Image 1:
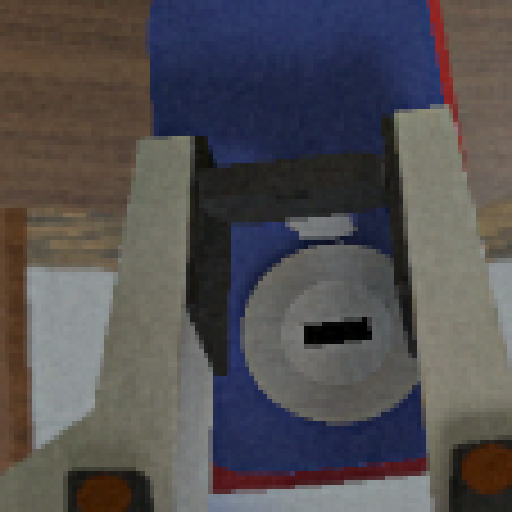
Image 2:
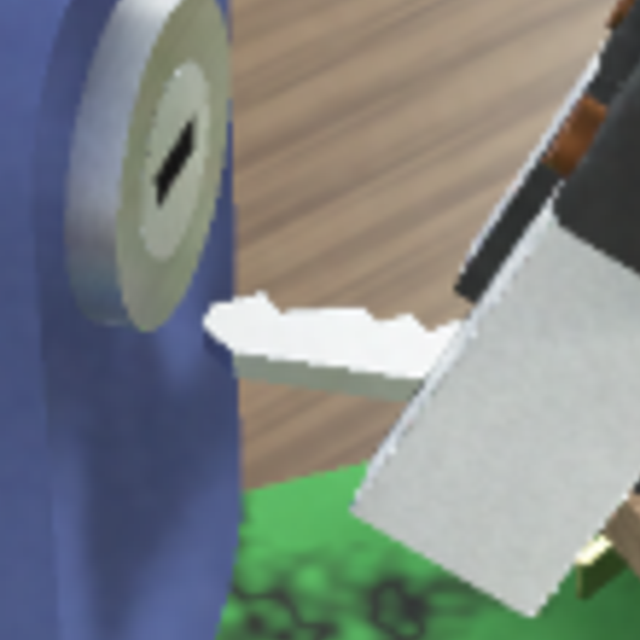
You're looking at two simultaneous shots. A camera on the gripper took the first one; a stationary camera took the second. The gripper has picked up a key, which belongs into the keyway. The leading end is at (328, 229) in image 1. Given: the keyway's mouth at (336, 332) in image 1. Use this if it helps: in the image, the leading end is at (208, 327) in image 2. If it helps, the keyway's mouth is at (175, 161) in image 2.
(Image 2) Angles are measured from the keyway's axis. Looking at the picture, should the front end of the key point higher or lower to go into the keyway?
higher
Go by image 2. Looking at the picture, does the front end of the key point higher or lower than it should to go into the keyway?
lower
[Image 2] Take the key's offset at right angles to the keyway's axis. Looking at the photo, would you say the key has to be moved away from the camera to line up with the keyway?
No
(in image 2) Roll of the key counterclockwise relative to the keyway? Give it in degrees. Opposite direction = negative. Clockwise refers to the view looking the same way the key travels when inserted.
-1
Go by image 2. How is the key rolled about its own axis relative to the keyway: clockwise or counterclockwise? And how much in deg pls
clockwise, 1 deg
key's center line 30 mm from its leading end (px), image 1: (295, 189)
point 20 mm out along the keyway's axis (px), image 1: (320, 315)
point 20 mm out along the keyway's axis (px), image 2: (461, 212)
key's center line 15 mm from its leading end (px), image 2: (417, 357)
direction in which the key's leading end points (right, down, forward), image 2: [-0.97, -0.16, 0.21]
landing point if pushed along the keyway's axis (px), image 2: (179, 322)
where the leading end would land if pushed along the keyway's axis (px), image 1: (329, 232)
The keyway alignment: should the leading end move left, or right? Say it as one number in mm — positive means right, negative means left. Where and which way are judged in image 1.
1
